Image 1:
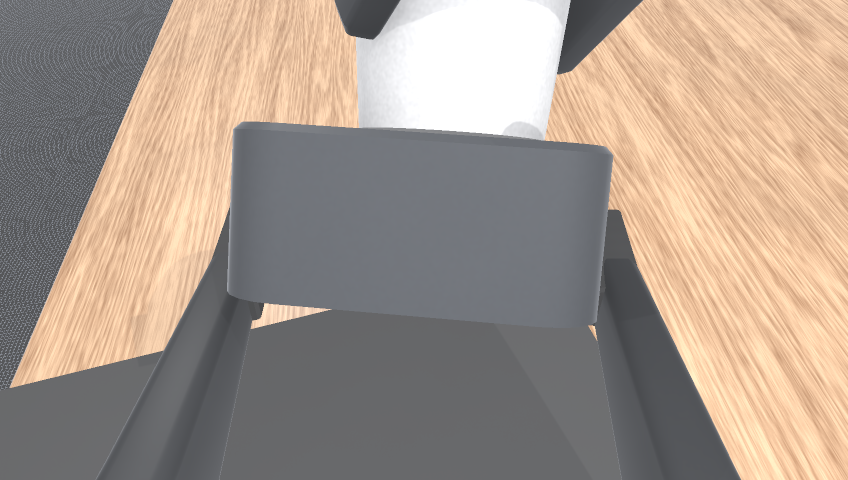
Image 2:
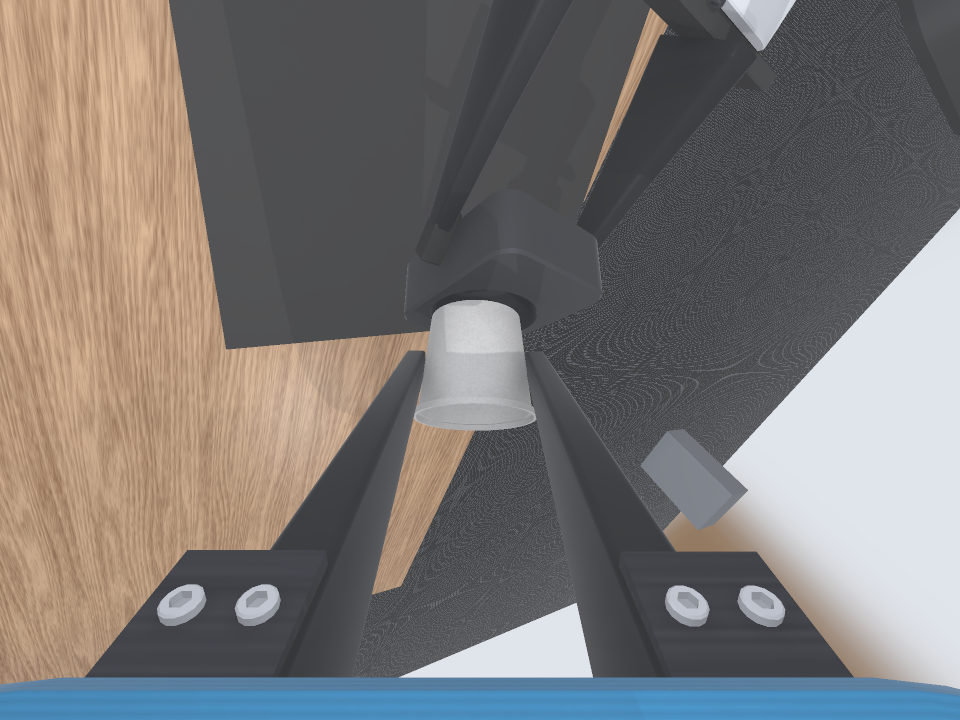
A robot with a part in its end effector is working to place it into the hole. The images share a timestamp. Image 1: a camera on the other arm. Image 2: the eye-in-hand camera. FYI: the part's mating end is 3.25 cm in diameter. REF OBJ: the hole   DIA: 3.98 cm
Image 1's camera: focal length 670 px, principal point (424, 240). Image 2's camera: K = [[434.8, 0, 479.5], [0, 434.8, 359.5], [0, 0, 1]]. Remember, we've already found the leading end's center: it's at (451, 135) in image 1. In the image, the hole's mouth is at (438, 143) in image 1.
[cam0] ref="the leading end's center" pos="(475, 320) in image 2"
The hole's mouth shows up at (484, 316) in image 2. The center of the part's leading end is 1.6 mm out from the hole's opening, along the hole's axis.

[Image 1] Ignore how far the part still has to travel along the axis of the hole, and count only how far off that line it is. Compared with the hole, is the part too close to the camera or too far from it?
Too far
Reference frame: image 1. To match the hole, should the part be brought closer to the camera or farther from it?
Closer
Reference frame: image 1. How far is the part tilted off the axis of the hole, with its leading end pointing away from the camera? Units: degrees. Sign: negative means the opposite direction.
0
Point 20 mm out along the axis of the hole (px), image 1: (446, 25)
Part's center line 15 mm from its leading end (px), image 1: (457, 48)
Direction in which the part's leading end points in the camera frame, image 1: [-0.07, 0.99, 0.11]
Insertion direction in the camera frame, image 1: [-0.07, 0.99, 0.11]
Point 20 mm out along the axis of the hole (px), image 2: (484, 366)
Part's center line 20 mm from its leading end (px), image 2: (475, 371)
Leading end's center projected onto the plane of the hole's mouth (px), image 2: (475, 316)
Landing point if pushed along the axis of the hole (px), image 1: (450, 144)
